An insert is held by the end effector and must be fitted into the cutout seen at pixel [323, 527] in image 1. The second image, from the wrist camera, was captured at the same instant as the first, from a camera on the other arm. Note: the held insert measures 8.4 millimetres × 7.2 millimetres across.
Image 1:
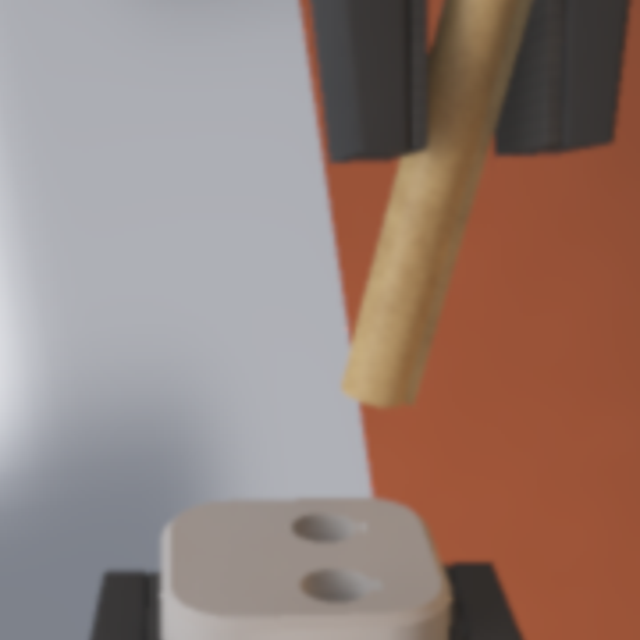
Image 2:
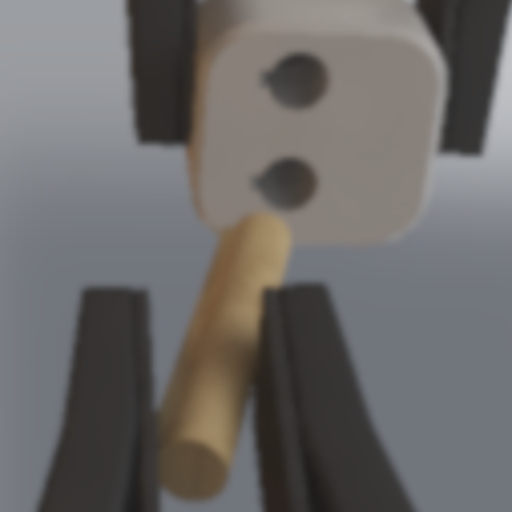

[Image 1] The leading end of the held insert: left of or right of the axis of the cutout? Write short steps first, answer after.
Tip at [371, 395], cutout at [323, 527]
Gap along the axis ≈ 16.5 mm
Pushed straight in, it lands at [366, 526]
Its miss has a component of 43.2 px right
Scale that way ≈ 8.52 px/mm
Offset = 43.2 / 8.52 = 5.1 mm
Answer: right
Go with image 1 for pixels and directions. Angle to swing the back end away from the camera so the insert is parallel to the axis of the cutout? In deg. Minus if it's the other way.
-3
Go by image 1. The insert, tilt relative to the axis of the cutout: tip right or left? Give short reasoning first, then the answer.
Tip at [371, 395]
30 mm back along its center line: [446, 124]
If it were straight, that would be at [381, 119]
The difference has a component of 65.6 px right
At about 9.8 px/mm, that's 65.6 / 9.8 = 6.7 mm
Its back end leans asin(6.7 / 30) = 13° that way, so its tip points left
Answer: left
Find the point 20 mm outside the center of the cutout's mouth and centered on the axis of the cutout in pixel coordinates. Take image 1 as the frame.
[326, 366]
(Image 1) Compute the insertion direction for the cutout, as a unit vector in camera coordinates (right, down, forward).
[0.02, 0.89, 0.46]
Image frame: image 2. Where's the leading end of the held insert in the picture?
[261, 239]
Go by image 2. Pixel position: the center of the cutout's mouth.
[288, 184]
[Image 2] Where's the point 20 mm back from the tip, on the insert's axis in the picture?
[237, 319]
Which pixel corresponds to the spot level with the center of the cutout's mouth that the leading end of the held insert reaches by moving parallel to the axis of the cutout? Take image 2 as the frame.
[249, 183]
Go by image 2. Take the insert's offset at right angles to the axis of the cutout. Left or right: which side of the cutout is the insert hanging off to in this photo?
left
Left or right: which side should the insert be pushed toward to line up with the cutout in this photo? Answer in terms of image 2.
right
